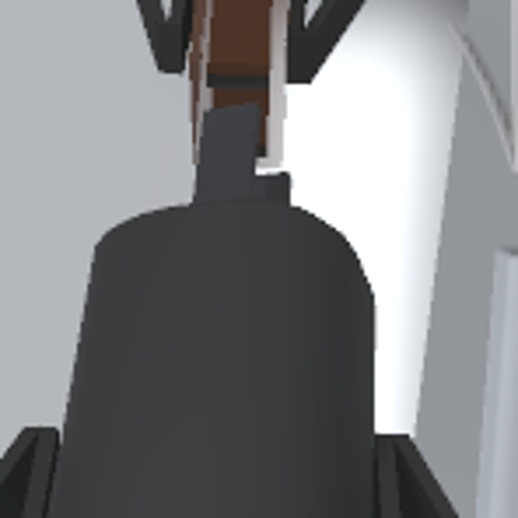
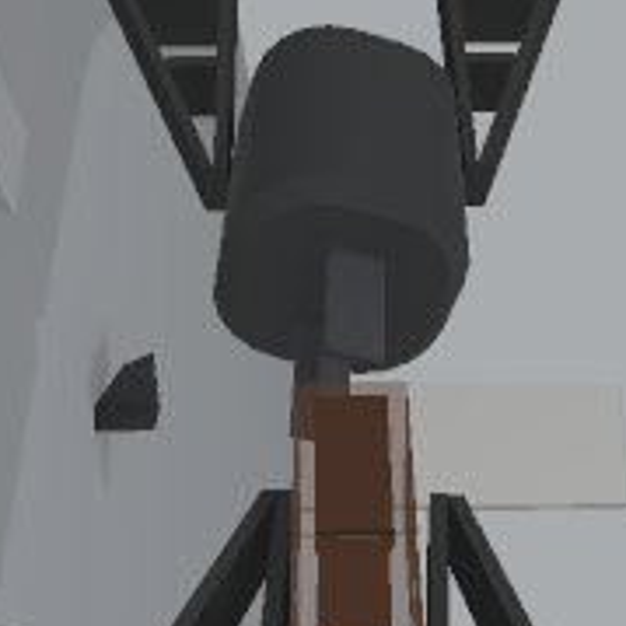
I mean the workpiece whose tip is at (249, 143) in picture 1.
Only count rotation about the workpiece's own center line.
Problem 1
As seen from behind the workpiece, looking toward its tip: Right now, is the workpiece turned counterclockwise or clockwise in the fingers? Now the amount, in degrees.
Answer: counterclockwise, 18°
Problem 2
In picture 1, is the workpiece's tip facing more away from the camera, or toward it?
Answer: away
